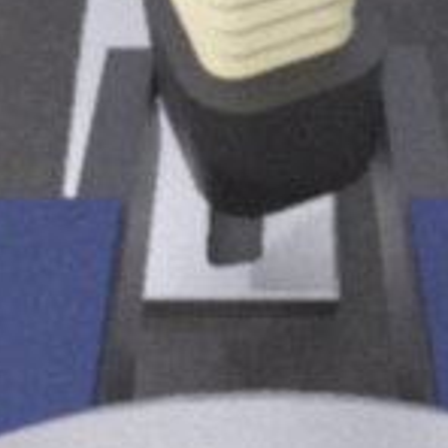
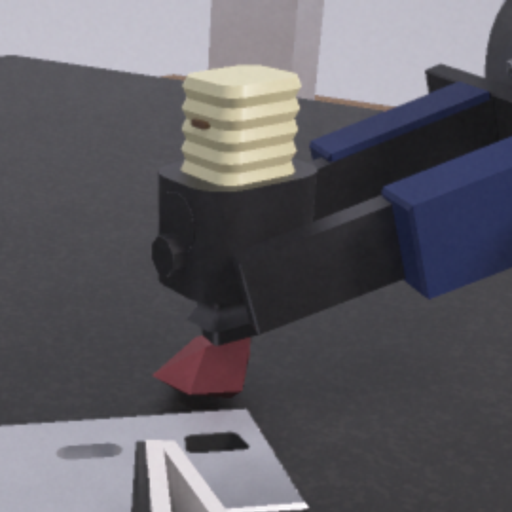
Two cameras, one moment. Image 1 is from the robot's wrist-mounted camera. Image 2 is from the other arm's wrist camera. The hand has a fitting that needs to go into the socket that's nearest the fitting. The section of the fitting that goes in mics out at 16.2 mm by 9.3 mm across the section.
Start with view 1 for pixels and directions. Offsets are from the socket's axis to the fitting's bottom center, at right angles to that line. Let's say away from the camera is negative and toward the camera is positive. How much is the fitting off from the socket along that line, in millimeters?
+4.4 mm
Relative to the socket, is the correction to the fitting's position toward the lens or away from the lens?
Away from the lens
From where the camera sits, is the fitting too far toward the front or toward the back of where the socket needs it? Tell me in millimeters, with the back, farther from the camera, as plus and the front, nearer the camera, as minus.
-4.4 mm
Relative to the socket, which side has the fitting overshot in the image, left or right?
Right
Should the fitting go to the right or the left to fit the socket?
It should go to the left.
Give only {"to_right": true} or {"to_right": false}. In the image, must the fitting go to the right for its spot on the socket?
{"to_right": false}
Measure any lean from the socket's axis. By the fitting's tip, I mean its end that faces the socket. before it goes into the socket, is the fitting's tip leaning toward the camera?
yes
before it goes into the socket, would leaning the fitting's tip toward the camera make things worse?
yes
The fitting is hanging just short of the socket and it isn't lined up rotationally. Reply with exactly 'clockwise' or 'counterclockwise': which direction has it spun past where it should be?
counterclockwise
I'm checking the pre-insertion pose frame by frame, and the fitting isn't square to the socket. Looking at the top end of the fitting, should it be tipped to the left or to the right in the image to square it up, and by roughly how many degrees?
To the right, about 1.6°
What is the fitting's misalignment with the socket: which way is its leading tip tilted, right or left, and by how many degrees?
Right, 1.6 degrees
